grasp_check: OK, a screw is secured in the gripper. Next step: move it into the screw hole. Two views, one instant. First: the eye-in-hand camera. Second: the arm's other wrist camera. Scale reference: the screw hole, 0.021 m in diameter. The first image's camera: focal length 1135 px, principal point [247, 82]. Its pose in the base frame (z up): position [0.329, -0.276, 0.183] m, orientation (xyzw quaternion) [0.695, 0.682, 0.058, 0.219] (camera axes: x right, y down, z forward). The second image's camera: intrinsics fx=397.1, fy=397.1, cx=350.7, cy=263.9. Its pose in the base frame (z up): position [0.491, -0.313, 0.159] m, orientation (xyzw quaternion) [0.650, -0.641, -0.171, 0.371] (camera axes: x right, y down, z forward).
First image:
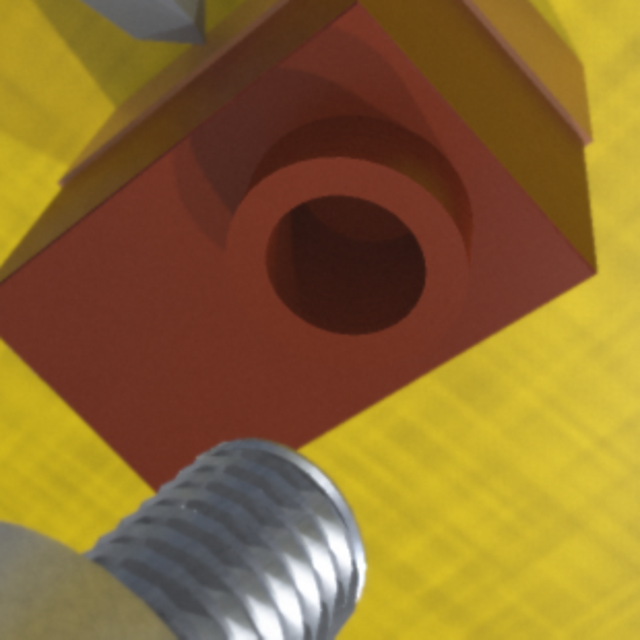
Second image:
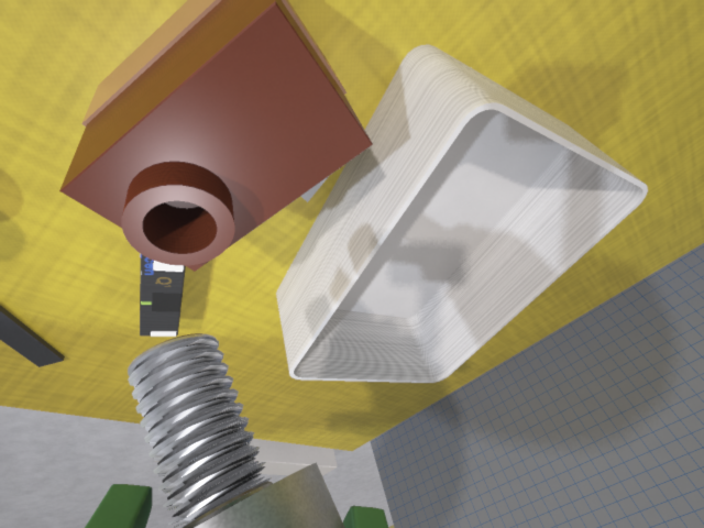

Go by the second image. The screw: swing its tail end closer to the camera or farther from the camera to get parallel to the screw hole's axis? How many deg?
10 deg closer
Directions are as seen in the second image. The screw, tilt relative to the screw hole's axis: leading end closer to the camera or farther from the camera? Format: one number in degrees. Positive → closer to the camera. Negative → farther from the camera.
+10
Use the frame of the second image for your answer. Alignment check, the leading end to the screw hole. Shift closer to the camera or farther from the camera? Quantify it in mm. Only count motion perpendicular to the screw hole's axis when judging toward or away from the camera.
1 mm farther
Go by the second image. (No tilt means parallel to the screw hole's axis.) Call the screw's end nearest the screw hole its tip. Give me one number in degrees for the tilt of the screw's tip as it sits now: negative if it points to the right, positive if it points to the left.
+18°
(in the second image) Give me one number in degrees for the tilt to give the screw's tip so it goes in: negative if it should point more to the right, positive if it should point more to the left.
-18°
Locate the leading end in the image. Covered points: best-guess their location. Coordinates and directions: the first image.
[274, 533]
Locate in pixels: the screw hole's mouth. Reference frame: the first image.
[344, 267]
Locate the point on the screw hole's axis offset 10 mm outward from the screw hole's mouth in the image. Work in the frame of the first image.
[332, 310]
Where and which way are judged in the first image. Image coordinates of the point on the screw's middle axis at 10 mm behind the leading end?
[220, 590]
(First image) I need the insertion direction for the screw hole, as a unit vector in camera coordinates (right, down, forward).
[0.22, -0.38, 0.90]
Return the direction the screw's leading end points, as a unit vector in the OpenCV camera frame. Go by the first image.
[0.48, -0.14, 0.86]
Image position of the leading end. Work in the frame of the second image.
[174, 355]
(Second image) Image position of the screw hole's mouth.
[180, 229]
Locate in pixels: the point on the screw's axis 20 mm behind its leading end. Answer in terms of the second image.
[202, 439]
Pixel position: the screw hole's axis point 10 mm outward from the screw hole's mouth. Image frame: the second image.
[179, 251]
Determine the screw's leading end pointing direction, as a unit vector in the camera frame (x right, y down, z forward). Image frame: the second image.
[-0.47, -0.79, 0.40]
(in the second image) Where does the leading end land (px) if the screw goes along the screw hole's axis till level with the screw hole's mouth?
[180, 226]
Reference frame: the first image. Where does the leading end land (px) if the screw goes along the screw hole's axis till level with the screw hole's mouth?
[343, 273]
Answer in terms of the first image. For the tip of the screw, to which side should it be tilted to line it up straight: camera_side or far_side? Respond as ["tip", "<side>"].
["tip", "camera_side"]
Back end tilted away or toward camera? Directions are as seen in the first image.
toward
